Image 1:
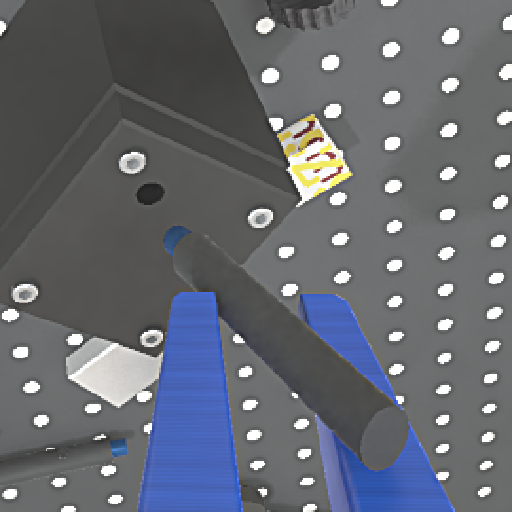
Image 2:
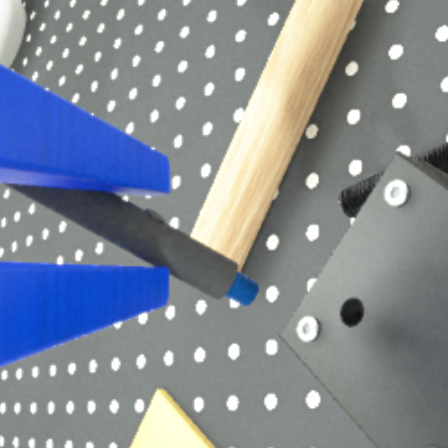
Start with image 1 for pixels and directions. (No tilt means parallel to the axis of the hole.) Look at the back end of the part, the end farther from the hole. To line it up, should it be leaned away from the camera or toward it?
Away
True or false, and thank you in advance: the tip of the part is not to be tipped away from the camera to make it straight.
True
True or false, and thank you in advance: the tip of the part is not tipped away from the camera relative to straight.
False
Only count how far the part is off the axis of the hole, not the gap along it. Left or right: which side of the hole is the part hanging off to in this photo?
right
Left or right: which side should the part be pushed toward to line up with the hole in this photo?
left
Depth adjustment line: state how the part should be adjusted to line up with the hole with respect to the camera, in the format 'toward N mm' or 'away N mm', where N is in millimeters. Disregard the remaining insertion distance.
away 7.2 mm
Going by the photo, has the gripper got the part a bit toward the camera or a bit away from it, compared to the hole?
A bit toward the camera, 7.2 mm.
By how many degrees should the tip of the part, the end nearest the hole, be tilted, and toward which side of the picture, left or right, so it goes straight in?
21.5° to the right
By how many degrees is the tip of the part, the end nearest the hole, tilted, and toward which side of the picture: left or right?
21.5° to the left
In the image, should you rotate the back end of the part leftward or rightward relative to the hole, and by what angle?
Leftward, 21.5°
